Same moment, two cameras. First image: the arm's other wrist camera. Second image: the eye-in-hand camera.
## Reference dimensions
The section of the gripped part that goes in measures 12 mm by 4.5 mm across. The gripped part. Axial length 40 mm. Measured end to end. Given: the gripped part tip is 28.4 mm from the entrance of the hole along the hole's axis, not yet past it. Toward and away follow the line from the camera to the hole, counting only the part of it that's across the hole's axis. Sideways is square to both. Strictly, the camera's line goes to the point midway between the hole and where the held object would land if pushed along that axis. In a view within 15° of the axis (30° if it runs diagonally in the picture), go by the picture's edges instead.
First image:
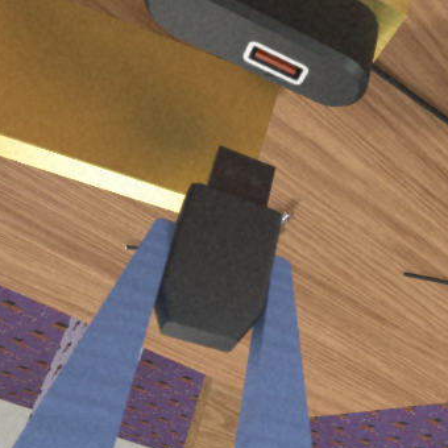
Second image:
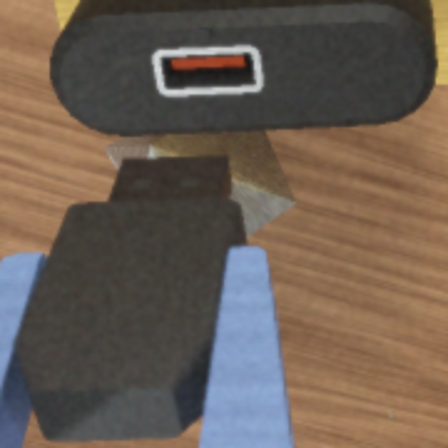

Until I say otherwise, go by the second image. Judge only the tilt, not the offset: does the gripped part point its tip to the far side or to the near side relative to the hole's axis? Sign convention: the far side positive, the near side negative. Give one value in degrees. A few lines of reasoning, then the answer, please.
Tip at (178, 172)
30 mm back along its center line: (128, 342)
If it were straight, that would be at (133, 324)
The difference has a component of 20.2 px to the far side
At about 8.45 px/mm, that's 20.2 / 8.45 = 2.4 mm
Its tail end leans asin(2.4 / 30) = 5° that way, so its tip points to the near side
=> -5
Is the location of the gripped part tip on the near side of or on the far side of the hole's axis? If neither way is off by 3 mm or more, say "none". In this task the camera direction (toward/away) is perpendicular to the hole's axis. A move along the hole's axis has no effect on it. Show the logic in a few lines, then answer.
The second image: tip at (178, 172), hole at (208, 71)
The first image: tip at (245, 161), hole at (276, 63)
Let g be the gap along the axis, d the offset away from the second image's camera, and s the offset to the right in the second image
s ≈ 0.0 mm
In the second image it looks 12.0 mm out along the axis: 0.42 g + 0.91 d = 12.0
In the first image it looks 20.6 mm out along the axis: 0.73 g - 0.6 d - 0.34 s = 20.6
Solving: g = 28.3 mm, d = 0.1 mm
=> none
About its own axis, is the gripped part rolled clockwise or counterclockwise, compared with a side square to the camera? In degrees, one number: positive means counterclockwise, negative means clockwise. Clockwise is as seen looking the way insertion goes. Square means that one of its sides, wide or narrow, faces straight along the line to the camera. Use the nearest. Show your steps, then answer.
Across its tip, its midline runs from (125, 174) to (230, 170)
Square to the camera, that would run from (126, 156) to (229, 187)
So it's rolled about 23° counterclockwise
=> +23
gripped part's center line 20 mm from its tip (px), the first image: (224, 242)
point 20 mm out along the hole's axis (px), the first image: (254, 130)
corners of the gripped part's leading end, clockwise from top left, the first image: (220, 144), (276, 166), (269, 178), (213, 157)
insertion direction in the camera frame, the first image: [0.14, -0.86, 0.50]
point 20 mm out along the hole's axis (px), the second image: (188, 138)
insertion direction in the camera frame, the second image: [-0.05, -0.55, 0.83]
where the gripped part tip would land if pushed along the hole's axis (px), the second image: (208, 71)
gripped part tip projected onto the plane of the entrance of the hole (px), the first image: (276, 63)
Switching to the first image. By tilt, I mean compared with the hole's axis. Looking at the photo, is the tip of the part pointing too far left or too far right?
It's pointing too far left.
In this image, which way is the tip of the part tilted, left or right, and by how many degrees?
Left, 2 degrees
